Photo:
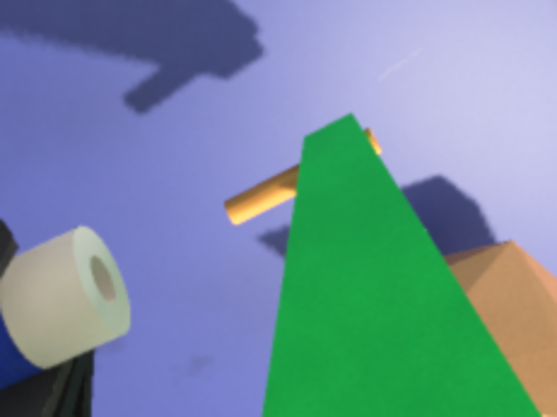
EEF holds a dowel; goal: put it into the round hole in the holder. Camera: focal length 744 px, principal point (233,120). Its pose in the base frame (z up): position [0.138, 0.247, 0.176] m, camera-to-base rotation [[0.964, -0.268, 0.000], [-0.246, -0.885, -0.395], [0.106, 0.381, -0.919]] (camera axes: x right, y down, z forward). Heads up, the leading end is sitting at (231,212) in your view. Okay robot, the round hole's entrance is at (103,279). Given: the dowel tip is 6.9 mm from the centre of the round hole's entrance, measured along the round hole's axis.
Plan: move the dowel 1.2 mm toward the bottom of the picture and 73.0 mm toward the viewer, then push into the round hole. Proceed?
No. Tilt the dowel's tail end 2° toward the bottom of the picture and 8° away from the viewer, pivoting on its leading end. Then make that move, and slide it straight in.
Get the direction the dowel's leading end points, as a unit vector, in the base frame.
[-0.95, -0.28, -0.11]
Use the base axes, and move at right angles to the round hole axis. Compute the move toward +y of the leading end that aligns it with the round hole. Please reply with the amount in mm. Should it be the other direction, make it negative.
+34.1
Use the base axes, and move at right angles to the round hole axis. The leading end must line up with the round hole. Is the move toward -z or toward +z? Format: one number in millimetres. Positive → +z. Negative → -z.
+64.1
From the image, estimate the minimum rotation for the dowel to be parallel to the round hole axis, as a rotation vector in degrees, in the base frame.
[-1, 5, -6]
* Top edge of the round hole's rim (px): (93,255)
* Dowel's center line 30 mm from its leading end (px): (353,150)
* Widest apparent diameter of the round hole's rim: 51 px
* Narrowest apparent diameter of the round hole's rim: 17 px
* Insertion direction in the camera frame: [-0.90, 0.42, 0.09]
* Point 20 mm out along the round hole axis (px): (250,212)
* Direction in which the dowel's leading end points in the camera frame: [-0.86, 0.46, 0.22]
